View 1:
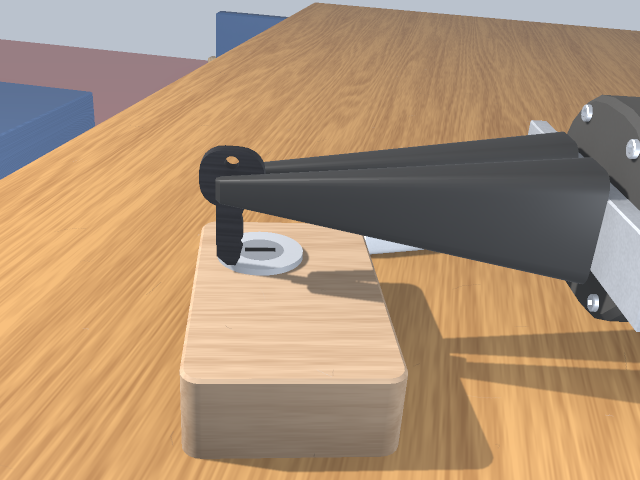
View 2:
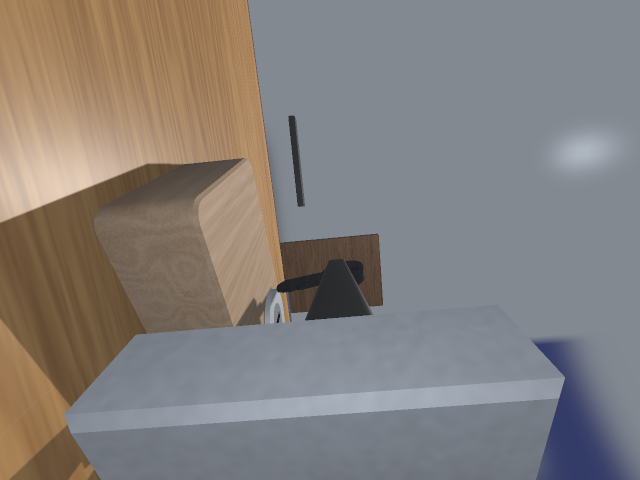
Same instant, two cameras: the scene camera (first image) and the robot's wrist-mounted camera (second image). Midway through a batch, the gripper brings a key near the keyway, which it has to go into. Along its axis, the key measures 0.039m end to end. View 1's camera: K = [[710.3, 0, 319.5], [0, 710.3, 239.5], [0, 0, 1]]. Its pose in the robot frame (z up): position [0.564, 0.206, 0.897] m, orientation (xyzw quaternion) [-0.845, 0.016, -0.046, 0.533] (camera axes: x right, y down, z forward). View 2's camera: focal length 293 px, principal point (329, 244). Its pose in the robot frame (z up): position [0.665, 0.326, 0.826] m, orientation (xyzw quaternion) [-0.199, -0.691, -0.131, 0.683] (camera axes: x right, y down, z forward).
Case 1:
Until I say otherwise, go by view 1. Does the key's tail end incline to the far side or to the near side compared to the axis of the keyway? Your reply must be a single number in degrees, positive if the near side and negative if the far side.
9

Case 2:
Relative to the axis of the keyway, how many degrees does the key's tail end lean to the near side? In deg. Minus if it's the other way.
9

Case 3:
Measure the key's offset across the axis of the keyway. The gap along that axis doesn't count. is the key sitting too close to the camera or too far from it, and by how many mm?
too close to the camera, 10.1 mm

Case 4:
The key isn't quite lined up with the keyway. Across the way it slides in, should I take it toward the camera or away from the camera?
away

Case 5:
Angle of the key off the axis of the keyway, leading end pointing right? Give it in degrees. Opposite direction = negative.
0

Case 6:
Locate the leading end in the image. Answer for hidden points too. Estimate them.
(231, 262)

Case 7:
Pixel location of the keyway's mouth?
(260, 249)

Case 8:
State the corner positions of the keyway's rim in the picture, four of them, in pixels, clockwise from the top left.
(245, 247), (275, 247), (275, 251), (245, 251)

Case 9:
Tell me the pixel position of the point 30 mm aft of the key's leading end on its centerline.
(232, 176)

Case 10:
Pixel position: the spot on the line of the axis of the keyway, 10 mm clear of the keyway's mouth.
(261, 220)

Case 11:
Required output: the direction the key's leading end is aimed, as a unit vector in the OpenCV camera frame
[-0.08, 0.83, 0.56]

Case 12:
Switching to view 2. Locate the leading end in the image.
(277, 288)

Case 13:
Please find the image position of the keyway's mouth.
(278, 320)

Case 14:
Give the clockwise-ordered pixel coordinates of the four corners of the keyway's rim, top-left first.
(278, 310), (280, 315), (276, 331), (275, 325)

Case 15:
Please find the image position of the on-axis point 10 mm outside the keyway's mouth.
(301, 318)

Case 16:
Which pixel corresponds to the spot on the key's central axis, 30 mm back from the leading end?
(344, 274)

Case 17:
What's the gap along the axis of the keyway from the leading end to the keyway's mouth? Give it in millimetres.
0.3 mm

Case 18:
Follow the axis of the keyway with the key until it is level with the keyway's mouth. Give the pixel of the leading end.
(276, 288)

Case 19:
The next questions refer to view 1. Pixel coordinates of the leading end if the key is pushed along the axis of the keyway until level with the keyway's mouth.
(231, 263)
